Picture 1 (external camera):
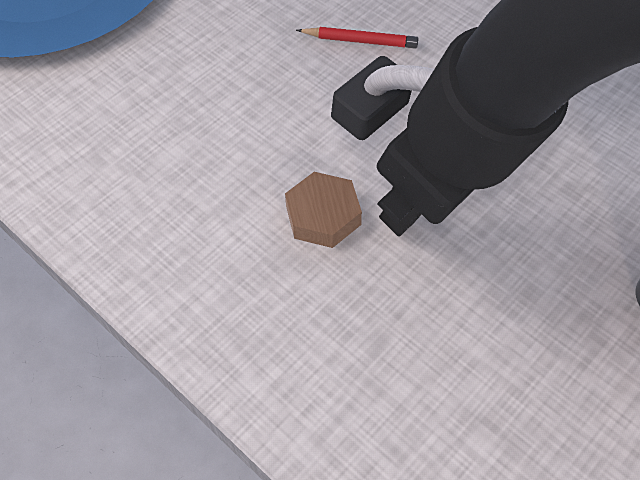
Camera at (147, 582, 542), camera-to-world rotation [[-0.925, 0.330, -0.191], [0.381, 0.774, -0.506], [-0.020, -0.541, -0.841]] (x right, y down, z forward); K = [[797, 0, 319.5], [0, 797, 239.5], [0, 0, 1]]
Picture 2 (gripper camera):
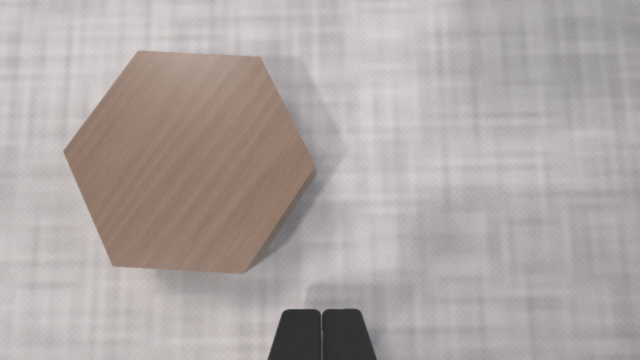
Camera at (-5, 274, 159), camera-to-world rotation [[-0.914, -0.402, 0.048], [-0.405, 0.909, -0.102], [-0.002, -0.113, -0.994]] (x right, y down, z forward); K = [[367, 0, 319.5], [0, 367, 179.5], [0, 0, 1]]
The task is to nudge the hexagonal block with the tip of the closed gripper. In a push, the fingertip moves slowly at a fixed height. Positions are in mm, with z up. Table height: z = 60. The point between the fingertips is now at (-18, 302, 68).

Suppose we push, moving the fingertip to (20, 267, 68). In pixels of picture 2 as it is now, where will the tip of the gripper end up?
(242, 155)

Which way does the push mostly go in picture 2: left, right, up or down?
up

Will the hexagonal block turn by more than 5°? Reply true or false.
true
